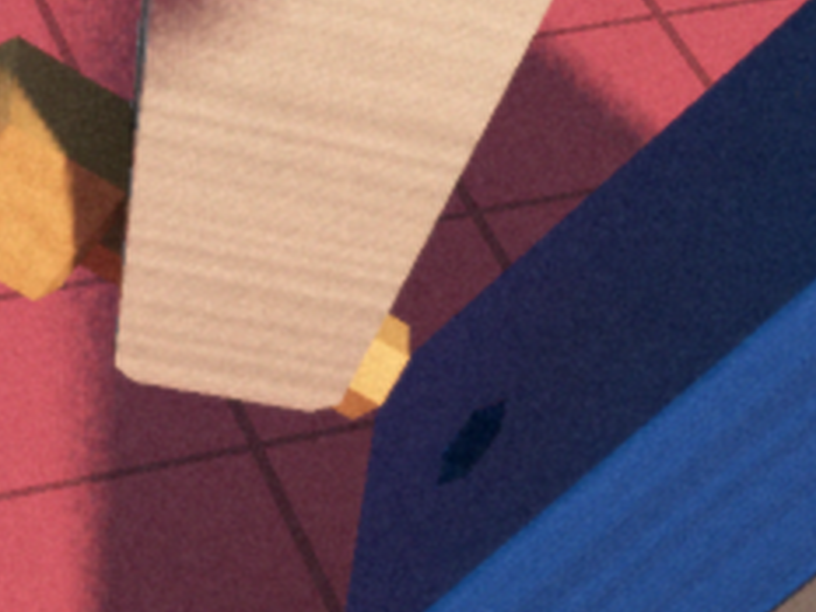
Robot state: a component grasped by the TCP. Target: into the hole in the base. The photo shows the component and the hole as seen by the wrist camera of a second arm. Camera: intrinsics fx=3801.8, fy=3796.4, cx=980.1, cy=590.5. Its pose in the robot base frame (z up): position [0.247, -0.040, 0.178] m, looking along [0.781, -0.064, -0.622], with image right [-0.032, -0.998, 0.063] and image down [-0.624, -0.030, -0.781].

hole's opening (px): (471, 442)
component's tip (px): (379, 372)
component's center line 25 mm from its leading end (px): (43, 178)
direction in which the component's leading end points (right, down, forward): [0.73, 0.44, 0.52]
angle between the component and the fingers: 66°
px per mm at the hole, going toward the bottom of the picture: 15.1

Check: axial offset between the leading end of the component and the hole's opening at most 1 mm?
no
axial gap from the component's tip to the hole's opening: 9.2 mm
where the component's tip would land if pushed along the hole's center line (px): (488, 453)
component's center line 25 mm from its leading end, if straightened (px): (63, 138)

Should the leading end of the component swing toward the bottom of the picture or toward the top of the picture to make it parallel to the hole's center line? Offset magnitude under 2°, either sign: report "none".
down

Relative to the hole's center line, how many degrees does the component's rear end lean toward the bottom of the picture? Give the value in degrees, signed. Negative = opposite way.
+6

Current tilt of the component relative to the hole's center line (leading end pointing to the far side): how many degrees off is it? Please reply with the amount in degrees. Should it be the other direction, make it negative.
+3

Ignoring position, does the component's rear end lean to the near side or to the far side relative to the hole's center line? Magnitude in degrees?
near side, 3°

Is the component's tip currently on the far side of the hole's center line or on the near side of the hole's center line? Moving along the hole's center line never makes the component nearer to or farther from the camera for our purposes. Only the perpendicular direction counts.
near side

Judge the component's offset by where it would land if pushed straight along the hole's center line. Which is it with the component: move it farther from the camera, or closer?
Move it farther from the camera, 3.8 mm.

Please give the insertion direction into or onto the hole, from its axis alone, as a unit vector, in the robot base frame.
[0.00, -0.74, -0.67]

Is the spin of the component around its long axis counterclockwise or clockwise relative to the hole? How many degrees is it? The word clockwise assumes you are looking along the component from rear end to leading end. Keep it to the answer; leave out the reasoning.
counterclockwise, 3°

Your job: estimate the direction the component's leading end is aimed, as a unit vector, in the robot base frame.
[0.10, -0.78, -0.62]
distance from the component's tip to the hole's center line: 3.8 mm
